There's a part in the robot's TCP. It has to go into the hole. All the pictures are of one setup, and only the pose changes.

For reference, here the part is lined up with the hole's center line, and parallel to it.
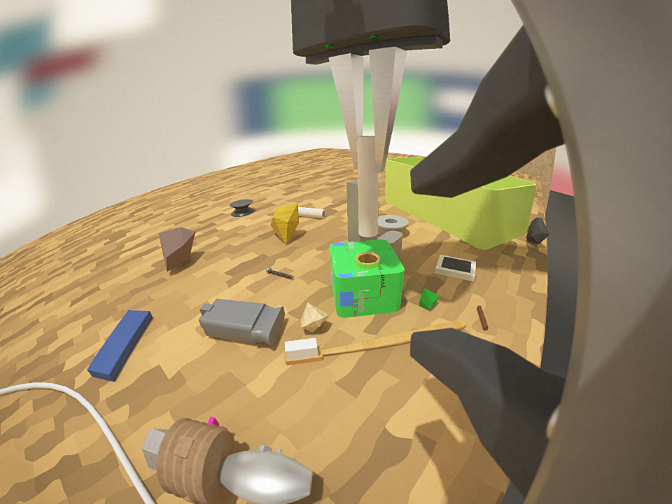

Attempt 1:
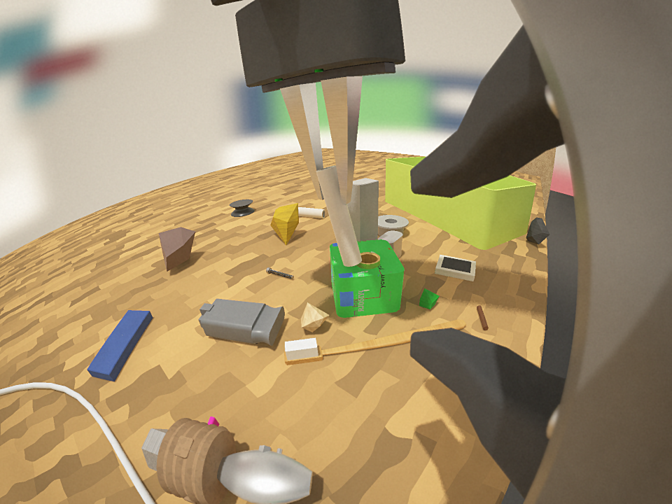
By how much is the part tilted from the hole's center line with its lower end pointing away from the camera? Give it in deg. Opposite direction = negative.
-4
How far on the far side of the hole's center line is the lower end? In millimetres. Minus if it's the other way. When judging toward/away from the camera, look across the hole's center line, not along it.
-10.5
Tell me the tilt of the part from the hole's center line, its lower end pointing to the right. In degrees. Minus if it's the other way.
14
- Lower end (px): [352, 261]

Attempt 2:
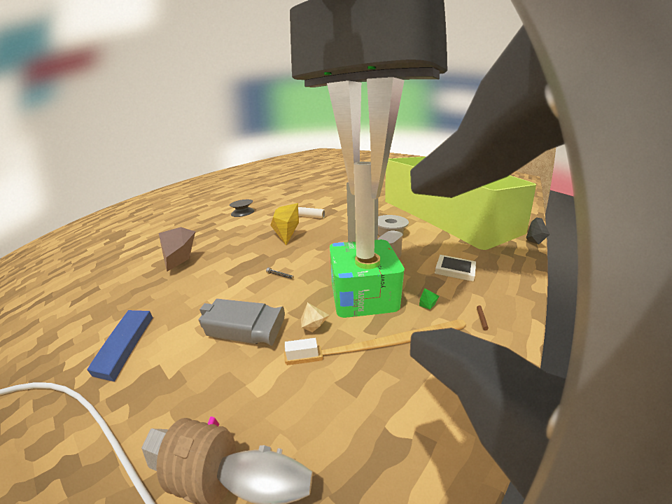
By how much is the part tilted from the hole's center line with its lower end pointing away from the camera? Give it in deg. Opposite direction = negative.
0
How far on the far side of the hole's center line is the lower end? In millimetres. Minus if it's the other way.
1.9
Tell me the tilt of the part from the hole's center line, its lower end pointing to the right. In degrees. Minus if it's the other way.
1
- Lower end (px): [365, 254]

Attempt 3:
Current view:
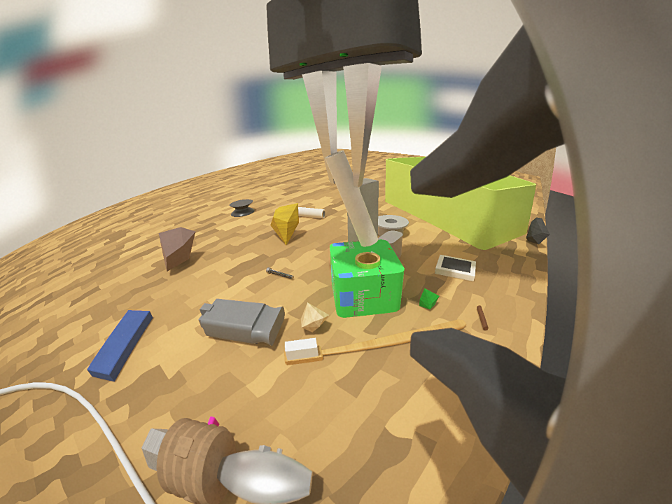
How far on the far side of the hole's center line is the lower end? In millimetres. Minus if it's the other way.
2.2
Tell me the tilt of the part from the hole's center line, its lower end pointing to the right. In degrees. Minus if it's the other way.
20
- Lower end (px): [369, 241]

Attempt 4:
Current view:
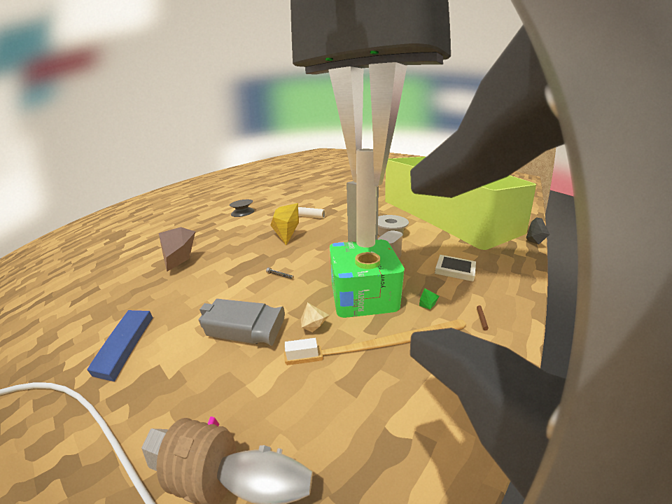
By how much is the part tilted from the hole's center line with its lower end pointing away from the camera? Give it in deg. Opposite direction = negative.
2
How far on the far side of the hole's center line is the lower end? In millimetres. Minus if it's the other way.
2.7
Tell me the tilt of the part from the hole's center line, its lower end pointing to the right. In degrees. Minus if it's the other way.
-1
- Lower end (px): [365, 243]
